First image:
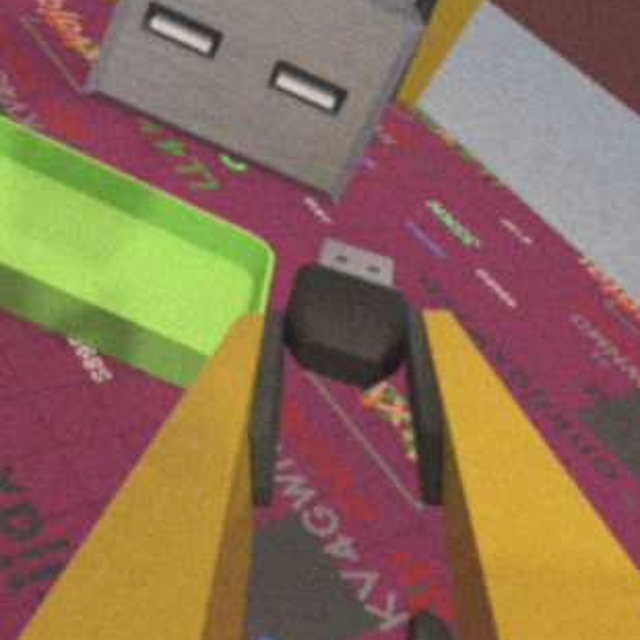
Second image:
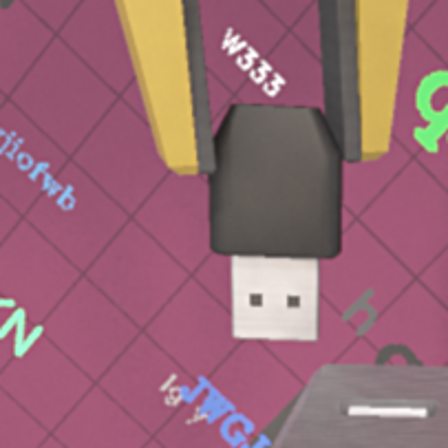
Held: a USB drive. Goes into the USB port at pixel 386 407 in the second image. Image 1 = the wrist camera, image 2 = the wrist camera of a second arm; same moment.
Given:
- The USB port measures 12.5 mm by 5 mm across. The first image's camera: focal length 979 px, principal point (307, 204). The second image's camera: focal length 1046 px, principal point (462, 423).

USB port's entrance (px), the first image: (307, 88)
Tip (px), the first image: (355, 259)
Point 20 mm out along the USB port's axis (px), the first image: (303, 121)
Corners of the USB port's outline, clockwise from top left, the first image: (277, 57), (350, 91), (336, 118), (265, 86)
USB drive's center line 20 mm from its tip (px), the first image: (345, 321)
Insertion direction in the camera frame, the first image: [0.03, -0.34, 0.94]
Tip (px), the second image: (277, 336)
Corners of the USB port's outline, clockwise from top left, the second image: (340, 398), (438, 400), (434, 416), (332, 414)
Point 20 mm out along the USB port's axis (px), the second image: (379, 249)
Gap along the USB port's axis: 1 mm
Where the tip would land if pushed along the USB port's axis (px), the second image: (277, 340)
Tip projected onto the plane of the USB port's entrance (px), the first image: (355, 258)
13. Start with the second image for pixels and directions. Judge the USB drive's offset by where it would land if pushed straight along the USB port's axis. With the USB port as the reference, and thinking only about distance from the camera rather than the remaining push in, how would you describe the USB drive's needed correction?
Closer to the camera
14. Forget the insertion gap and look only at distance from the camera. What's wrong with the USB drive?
Too far from the camera.
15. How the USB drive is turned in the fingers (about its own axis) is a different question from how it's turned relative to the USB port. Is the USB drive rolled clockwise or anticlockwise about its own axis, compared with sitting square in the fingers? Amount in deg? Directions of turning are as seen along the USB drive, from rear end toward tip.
19 degrees clockwise
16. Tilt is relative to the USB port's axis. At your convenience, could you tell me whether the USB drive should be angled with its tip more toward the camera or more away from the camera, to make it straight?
Away
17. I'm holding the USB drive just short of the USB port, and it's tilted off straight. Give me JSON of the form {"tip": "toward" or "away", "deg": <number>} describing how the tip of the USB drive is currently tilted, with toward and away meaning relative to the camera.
{"tip": "toward", "deg": 5}
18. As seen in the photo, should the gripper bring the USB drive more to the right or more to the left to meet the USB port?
It should bring it more to the right.
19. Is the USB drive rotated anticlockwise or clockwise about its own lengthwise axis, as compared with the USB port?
Anticlockwise
